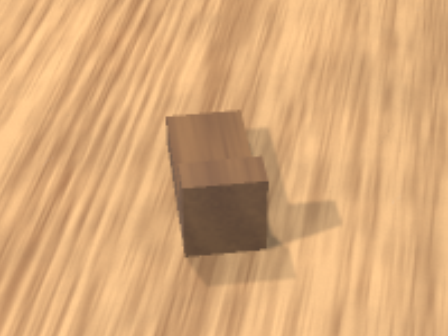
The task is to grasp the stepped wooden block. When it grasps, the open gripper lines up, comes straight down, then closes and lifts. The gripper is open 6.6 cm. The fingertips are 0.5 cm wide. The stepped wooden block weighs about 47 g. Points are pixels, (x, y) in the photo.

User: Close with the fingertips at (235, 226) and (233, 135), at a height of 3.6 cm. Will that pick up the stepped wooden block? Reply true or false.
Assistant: true
